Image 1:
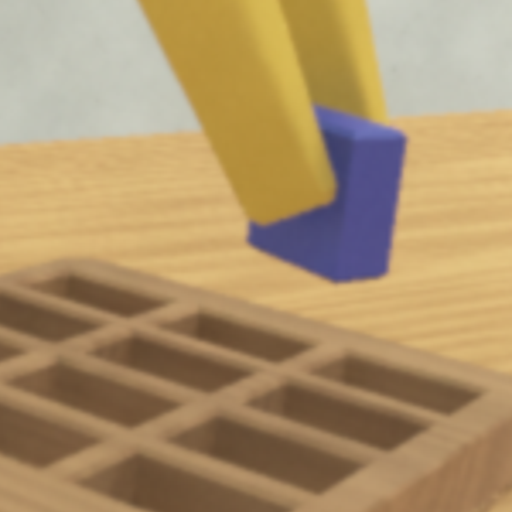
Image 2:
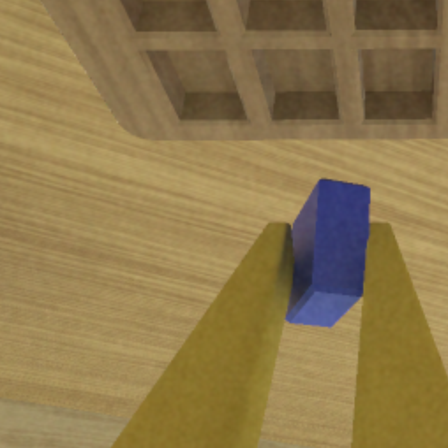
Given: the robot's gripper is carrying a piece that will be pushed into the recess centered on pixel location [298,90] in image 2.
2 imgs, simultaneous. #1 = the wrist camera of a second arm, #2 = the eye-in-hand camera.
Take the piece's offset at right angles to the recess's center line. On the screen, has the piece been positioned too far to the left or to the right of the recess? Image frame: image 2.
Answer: It has been positioned too far to the right.
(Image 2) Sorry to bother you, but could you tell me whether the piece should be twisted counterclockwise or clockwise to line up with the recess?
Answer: Counterclockwise
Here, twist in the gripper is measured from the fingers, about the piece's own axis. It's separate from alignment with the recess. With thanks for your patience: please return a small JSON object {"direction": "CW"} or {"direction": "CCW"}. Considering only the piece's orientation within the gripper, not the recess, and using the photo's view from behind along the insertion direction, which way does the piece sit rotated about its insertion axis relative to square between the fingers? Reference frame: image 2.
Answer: {"direction": "CW"}
